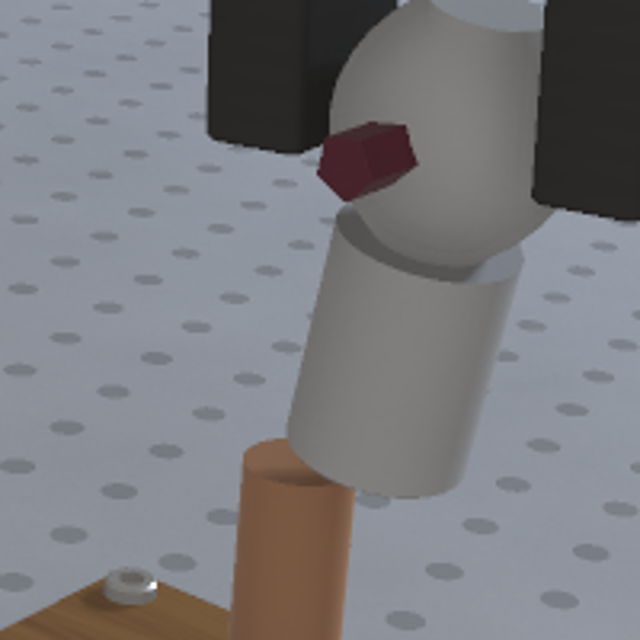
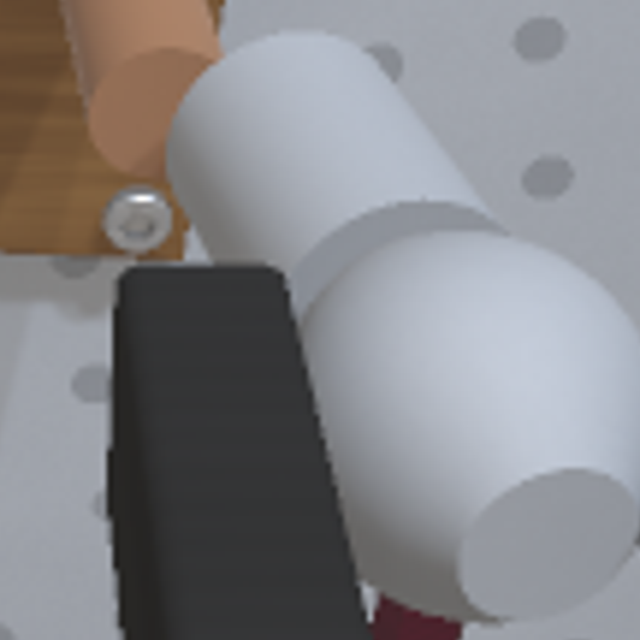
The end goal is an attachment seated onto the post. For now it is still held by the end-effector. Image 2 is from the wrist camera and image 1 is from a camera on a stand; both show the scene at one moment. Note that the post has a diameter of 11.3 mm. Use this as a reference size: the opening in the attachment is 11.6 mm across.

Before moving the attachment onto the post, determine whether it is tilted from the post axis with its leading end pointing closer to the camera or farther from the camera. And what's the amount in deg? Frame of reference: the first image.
5° farther
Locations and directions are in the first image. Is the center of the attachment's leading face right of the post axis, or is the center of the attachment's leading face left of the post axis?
right
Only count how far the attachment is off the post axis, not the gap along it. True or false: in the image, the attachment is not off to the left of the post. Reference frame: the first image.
True
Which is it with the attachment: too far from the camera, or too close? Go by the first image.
Too close to the camera, 4 mm.
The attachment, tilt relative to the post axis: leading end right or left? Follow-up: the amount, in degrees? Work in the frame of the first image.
8° left
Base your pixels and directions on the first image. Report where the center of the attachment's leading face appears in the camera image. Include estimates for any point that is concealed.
[376, 450]
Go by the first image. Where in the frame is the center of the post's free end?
[300, 461]
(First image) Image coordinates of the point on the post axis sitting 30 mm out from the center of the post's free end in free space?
[326, 169]
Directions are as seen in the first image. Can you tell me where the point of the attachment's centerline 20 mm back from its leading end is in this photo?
[423, 265]
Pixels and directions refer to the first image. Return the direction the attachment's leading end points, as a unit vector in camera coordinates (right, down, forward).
[-0.20, 0.89, 0.41]
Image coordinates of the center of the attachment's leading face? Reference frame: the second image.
[280, 136]
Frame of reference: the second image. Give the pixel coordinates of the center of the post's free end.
[163, 114]
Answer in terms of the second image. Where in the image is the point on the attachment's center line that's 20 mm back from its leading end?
[381, 290]
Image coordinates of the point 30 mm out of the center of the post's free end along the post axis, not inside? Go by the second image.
[229, 350]
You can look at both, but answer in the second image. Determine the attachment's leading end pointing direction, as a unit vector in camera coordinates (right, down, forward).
[-0.21, -0.45, 0.87]
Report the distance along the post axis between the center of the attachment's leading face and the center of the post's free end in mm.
4 mm
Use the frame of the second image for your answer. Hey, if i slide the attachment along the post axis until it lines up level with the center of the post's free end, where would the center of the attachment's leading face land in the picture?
[271, 111]
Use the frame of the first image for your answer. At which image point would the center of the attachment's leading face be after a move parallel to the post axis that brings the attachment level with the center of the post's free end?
[372, 484]
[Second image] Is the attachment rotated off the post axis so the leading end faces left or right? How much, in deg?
8° left
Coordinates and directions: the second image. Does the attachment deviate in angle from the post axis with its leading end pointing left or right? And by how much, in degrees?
8° left
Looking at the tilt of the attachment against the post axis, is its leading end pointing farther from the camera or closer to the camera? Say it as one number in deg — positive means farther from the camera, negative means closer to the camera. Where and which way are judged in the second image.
-4
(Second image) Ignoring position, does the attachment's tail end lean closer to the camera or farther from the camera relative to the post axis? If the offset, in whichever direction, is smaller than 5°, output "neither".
neither
